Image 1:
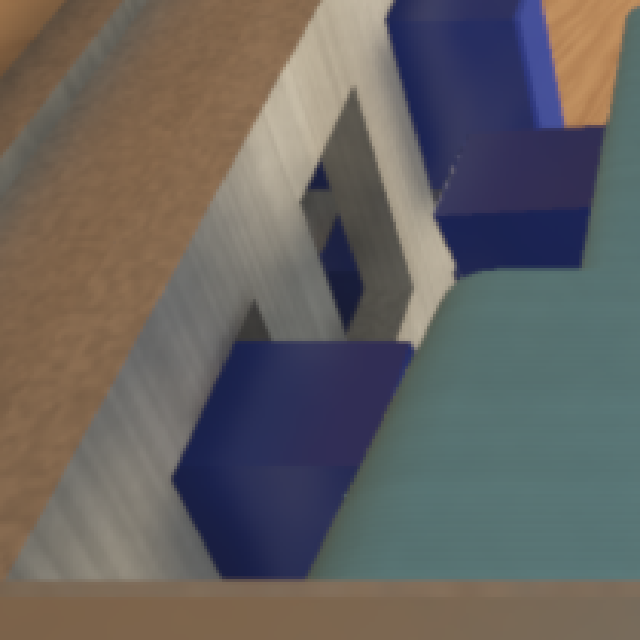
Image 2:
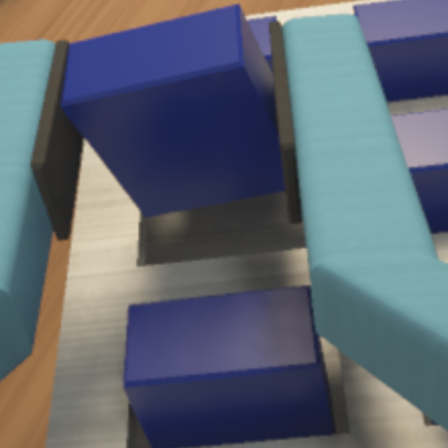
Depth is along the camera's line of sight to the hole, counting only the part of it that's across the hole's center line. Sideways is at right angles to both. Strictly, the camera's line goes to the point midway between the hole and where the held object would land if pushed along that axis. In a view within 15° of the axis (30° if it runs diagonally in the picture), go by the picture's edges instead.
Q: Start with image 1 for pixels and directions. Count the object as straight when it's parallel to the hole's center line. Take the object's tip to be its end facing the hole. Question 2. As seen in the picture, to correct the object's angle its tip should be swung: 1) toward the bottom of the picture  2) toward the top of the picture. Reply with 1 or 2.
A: 2

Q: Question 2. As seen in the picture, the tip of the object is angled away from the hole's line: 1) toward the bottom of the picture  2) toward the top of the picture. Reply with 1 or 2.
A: 1

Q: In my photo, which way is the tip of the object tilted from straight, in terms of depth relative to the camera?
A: Away from the camera

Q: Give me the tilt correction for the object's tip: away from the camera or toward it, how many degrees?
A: Toward the camera, 9.6°

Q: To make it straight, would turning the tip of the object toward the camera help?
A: Yes

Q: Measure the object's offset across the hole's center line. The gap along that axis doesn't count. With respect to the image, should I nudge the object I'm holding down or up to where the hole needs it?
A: up

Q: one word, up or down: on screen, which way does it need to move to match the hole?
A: up
